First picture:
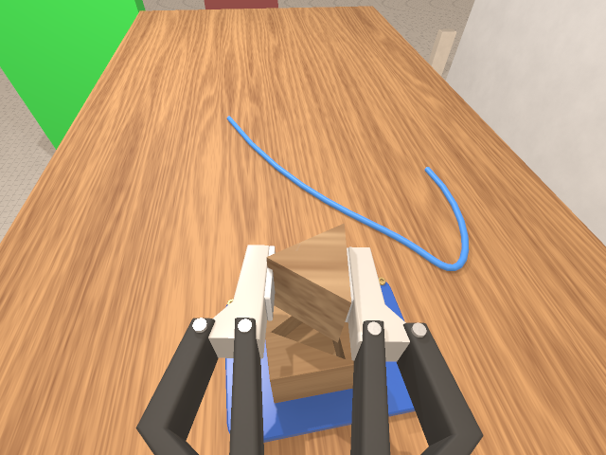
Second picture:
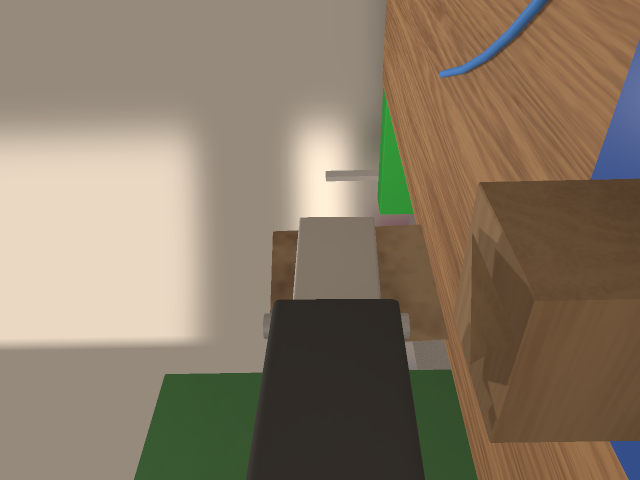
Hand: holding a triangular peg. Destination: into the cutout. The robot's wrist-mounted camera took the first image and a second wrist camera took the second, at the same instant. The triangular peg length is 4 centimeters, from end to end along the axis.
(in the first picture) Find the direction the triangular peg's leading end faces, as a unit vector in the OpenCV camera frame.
[-0.02, 0.62, 0.79]
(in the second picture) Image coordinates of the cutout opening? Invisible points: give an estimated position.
x=483, y=310
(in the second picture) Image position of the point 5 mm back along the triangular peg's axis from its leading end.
x=409, y=300
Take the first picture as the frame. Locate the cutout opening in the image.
x=314, y=324
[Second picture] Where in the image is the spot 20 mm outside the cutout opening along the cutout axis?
x=405, y=311
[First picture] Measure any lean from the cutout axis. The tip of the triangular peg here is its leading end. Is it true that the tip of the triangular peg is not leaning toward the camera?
Yes
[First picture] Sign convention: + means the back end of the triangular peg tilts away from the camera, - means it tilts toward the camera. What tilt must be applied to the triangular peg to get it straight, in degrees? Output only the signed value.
+2
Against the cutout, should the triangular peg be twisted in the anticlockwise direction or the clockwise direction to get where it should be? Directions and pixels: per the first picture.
anticlockwise
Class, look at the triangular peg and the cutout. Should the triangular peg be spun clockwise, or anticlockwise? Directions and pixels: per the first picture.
anticlockwise
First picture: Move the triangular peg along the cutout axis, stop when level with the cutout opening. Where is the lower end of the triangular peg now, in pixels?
x=312, y=317
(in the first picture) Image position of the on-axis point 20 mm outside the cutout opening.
x=316, y=306
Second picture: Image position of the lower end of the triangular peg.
x=428, y=299
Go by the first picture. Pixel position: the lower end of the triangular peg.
x=314, y=305
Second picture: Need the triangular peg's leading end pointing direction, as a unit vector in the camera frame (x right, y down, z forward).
[1.00, -0.05, 0.02]
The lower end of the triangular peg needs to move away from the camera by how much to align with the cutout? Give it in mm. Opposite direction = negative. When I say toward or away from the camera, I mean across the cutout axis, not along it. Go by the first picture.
-4
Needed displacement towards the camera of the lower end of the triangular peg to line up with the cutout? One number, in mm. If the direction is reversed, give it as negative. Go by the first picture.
4
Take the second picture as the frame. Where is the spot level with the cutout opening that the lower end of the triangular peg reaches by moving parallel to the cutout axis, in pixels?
x=479, y=298
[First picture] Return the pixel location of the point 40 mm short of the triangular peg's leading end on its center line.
x=320, y=259
